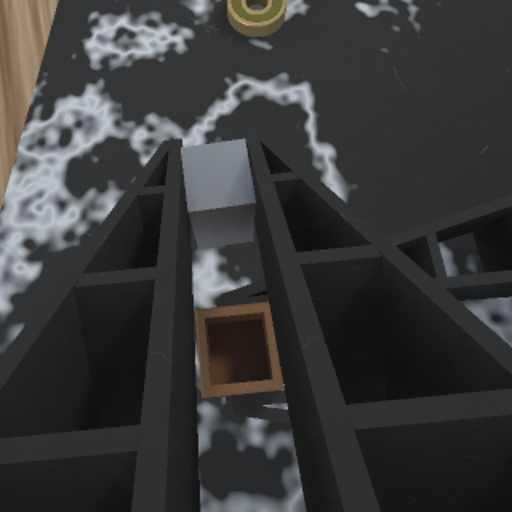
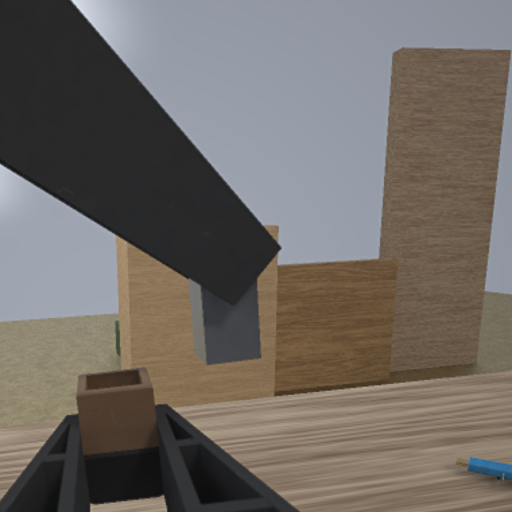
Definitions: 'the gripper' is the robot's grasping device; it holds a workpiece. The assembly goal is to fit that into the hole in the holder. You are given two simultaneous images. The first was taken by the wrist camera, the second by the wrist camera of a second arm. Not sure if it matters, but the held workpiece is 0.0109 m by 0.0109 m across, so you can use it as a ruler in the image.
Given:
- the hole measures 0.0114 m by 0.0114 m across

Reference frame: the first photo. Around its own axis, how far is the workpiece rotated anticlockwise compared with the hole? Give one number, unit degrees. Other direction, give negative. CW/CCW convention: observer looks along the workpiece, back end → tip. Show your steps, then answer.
Across its tip, its midline runs from (195, 221) to (248, 213)
Matched to the hole, that would run from (194, 220) to (248, 214)
So it's rolled about 2° anticlockwise
Answer: 2

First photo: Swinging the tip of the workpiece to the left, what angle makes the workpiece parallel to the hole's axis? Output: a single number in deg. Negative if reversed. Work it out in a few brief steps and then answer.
Tip at (221, 217)
20 mm back along its center line: (218, 188)
If it were straight, that would be at (218, 188)
The difference has a component of 0.0 px to the right
At about 5.75 px/mm, that's 0.0 / 5.75 = 0.0 mm
Its back end leans asin(0.0 / 20) = 0° that way
Answer: 0

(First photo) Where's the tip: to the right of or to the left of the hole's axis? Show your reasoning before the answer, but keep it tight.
Tip at (221, 217), hole at (237, 348)
Gap along the axis ≈ 2.2 mm
Pushed straight in, it lands at (222, 220)
Its miss has a component of 12.5 px to the left
Scale that way ≈ 5.12 px/mm
Offset = 12.5 / 5.12 = 2.4 mm
Answer: Left

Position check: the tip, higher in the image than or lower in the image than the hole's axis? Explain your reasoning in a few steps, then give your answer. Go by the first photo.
Tip at (221, 217), hole at (237, 348)
Gap along the axis ≈ 2.2 mm
Pushed straight in, it lands at (222, 220)
Its miss has a component of 127.7 px toward the top of the picture
Scale that way ≈ 5.38 px/mm
Offset = 127.7 / 5.38 = 23.7 mm
Answer: Higher
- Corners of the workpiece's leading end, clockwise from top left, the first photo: (191, 194), (244, 187), (253, 241), (198, 248)
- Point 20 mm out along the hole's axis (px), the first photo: (237, 339)
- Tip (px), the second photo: (226, 355)
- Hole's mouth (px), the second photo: (113, 379)
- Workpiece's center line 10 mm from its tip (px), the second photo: (223, 308)
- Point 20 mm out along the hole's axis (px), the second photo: (101, 283)
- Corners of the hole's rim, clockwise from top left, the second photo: (86, 375), (138, 369), (142, 383), (85, 390)
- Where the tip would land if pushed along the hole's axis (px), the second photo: (227, 365)
